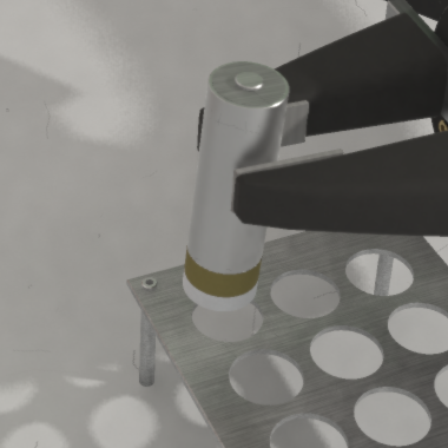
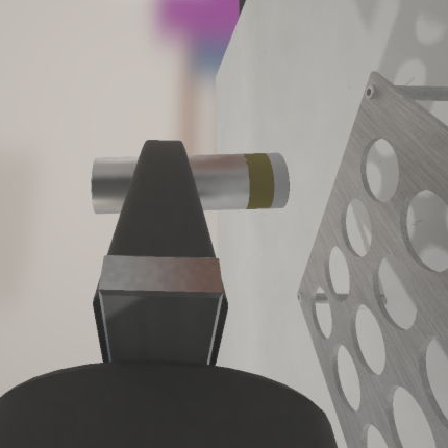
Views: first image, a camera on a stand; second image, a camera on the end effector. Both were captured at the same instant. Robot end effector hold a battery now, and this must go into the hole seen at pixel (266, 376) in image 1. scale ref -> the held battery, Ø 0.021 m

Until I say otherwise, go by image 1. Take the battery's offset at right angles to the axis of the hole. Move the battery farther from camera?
No

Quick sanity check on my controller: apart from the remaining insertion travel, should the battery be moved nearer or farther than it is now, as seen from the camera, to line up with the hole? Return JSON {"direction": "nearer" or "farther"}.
{"direction": "nearer"}

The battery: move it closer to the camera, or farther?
Closer

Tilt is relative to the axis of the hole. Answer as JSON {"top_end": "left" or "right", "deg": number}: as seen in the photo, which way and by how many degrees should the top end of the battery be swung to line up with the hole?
{"top_end": "left", "deg": 3}

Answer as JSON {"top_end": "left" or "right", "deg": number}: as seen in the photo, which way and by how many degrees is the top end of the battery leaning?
{"top_end": "right", "deg": 3}

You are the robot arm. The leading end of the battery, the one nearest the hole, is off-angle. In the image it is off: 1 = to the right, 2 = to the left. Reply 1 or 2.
2

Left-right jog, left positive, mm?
-15.3 mm

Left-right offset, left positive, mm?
15.3 mm

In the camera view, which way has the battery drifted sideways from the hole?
To the left
